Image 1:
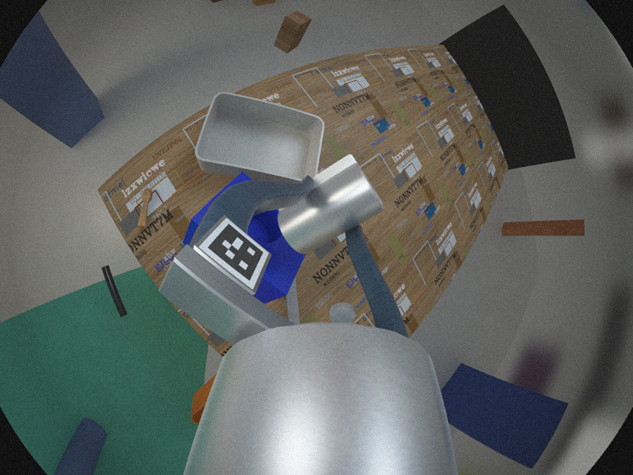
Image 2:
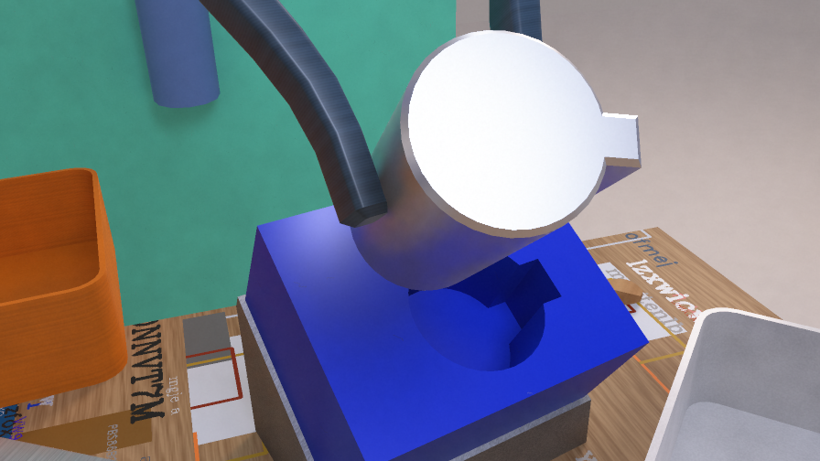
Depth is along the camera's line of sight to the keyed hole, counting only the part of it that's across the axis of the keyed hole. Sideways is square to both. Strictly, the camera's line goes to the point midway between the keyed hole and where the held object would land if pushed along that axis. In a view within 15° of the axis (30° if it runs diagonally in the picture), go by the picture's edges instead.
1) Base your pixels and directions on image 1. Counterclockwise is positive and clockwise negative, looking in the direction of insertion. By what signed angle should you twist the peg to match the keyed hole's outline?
+23°
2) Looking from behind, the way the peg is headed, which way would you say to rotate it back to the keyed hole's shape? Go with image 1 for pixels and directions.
Counterclockwise.
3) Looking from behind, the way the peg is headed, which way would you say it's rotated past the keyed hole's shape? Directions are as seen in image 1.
Clockwise.
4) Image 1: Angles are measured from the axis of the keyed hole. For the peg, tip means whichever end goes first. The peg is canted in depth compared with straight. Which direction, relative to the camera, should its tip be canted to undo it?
Away from the camera
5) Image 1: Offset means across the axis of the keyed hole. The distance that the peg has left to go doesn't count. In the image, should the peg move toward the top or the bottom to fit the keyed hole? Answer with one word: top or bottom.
top
